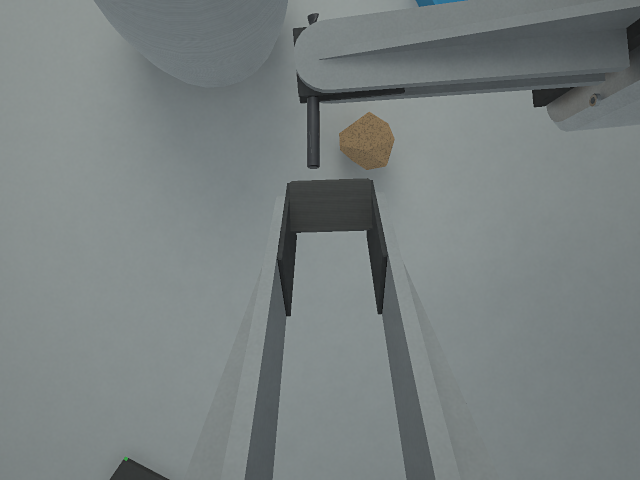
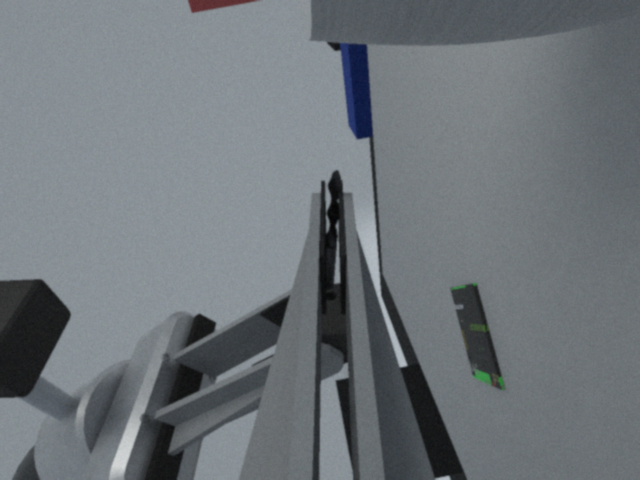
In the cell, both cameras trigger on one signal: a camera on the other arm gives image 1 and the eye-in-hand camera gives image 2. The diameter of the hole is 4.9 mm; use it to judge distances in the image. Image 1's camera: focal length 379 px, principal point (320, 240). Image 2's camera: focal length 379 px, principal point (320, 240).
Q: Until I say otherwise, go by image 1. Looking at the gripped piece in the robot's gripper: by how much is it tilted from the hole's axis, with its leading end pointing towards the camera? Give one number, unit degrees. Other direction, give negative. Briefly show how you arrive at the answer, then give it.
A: Leading end at (313, 167)
50 mm back along its center line: (313, 28)
If it were straight, that would be at (309, 24)
The difference has a component of 4.5 px farther from the camera
At about 1.63 px/mm, that's 4.5 / 1.63 = 2.8 mm
Its back end leans asin(2.8 / 50) = 3° that way, so its leading end points closer to the camera
Answer: 3
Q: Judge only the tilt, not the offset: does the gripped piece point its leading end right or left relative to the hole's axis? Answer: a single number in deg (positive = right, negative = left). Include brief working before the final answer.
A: Leading end at (313, 167)
50 mm back along its center line: (313, 28)
If it were straight, that would be at (309, 24)
The difference has a component of 4.1 px right
At about 2.85 px/mm, that's 4.1 / 2.85 = 1.4 mm
Its back end leans asin(1.4 / 50) = 2° that way, so its leading end points left
Answer: -2
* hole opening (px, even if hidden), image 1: (314, 185)
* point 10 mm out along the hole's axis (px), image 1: (313, 157)
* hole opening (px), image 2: (331, 295)
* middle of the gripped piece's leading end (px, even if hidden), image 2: (328, 286)
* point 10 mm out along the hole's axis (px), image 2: (330, 280)
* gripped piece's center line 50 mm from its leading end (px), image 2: (334, 187)
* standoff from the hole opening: 6.1 mm
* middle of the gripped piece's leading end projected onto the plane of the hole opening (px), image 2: (328, 295)
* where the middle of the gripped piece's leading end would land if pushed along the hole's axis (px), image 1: (313, 185)
